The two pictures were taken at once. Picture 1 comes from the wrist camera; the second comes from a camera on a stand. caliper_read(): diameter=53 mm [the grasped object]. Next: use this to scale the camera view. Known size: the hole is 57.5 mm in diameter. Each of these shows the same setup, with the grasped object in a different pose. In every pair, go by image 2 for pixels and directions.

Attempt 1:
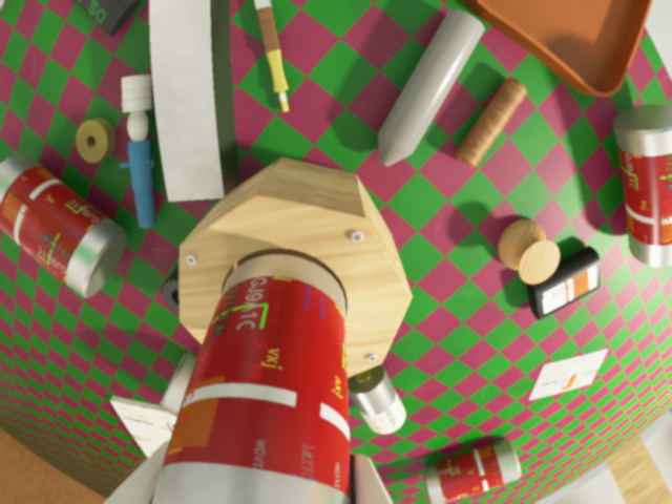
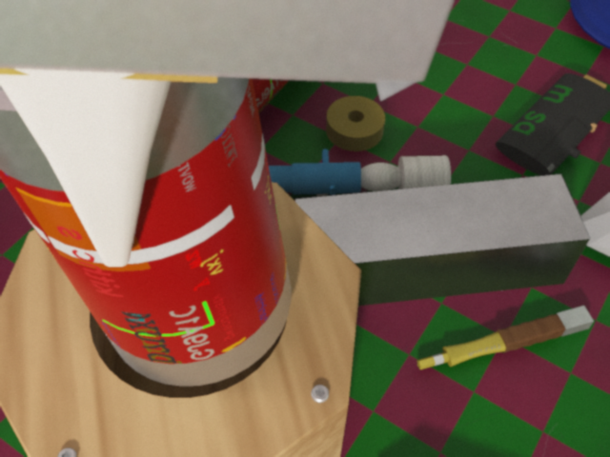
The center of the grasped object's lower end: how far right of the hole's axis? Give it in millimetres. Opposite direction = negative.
3.1

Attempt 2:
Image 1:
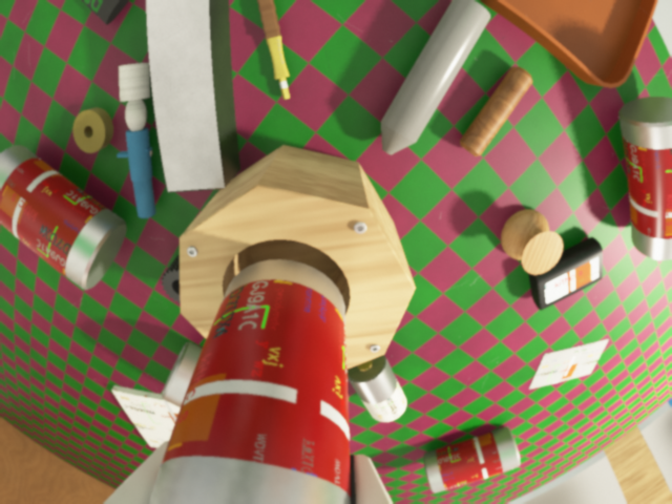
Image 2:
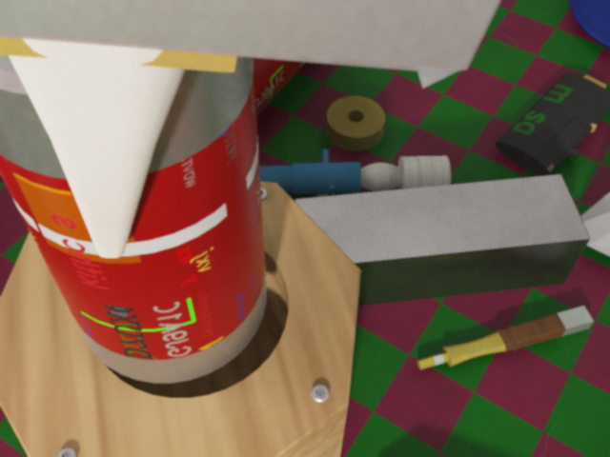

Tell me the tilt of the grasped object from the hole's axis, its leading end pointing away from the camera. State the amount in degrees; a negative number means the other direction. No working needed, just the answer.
0

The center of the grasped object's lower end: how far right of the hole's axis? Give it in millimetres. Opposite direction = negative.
-3.9
